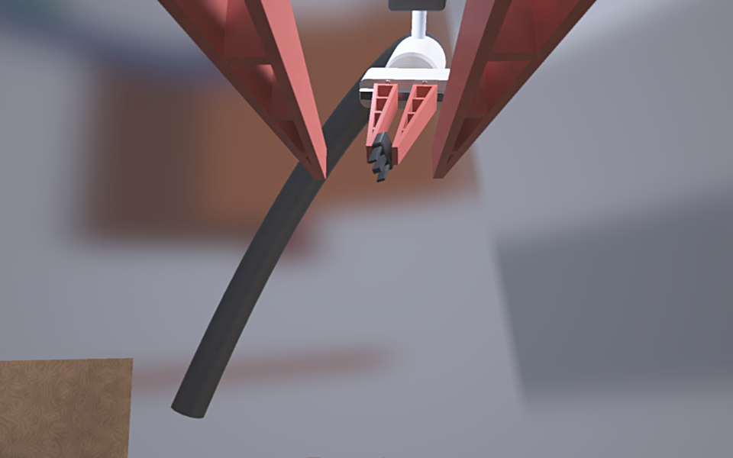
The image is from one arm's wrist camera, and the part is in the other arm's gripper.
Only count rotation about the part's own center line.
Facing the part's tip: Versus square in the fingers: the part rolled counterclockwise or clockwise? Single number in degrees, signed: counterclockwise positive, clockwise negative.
21
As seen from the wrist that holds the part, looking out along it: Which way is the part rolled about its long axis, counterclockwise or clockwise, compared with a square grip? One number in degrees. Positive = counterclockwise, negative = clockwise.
-21
